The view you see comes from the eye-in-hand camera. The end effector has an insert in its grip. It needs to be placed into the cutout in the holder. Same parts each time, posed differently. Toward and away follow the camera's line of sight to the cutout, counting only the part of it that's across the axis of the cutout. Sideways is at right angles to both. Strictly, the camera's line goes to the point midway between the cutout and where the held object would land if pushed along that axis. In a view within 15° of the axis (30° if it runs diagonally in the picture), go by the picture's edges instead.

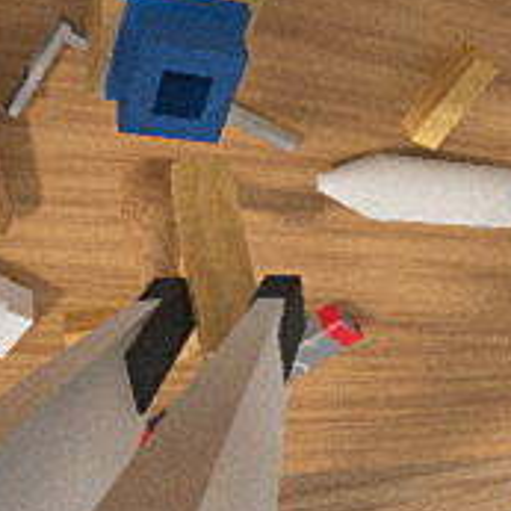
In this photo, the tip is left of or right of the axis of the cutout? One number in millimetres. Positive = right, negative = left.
0.7
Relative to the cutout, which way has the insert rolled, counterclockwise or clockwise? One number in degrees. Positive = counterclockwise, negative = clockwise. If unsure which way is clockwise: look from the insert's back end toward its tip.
15
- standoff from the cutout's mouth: 24.6 mm

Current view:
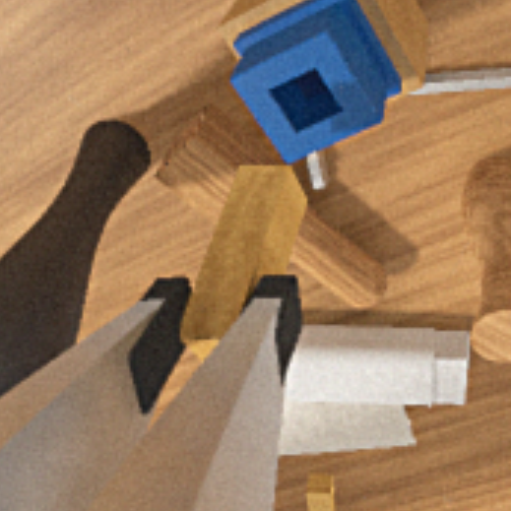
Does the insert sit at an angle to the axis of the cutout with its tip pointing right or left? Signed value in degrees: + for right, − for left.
2
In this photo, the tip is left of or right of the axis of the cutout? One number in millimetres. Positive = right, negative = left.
-0.9
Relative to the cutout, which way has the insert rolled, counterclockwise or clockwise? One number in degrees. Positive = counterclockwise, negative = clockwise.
-17
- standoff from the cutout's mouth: 17.1 mm

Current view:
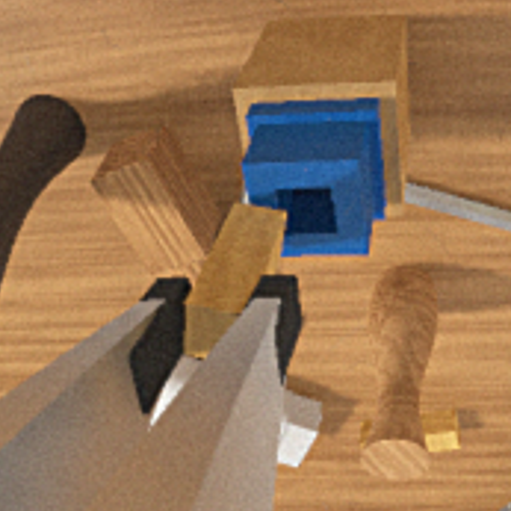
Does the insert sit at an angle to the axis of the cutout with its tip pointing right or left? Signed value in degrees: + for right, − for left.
3
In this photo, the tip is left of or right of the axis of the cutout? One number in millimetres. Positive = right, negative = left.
-7.7
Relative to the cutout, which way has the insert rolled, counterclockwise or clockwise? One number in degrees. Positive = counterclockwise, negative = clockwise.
-14
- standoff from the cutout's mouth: 1.9 mm

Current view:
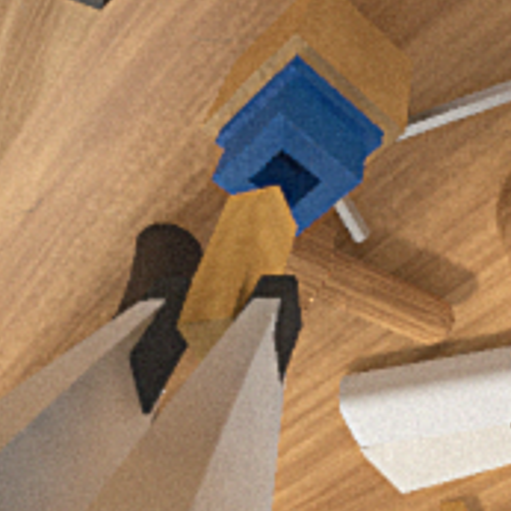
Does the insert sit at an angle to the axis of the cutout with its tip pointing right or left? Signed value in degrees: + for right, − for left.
2
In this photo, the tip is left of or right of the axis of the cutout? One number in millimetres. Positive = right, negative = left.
-2.2
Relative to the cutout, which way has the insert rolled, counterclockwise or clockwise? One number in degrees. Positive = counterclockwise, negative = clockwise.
-28
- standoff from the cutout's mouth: 11.9 mm

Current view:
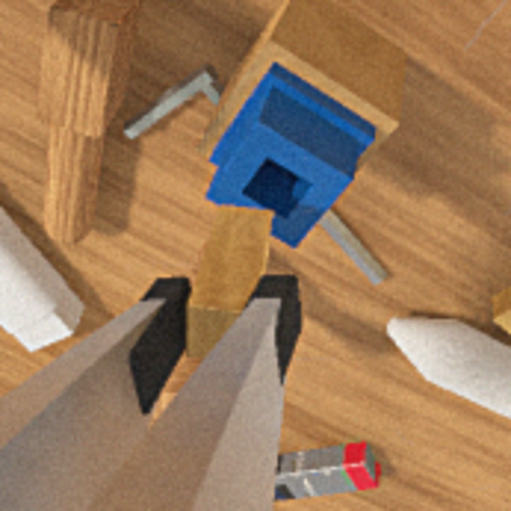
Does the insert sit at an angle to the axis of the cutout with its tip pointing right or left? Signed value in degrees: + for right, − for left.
-2
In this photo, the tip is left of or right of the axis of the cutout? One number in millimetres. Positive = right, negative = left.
-3.4
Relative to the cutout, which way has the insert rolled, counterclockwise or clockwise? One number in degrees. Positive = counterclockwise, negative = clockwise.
26
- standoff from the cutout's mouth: 9.0 mm
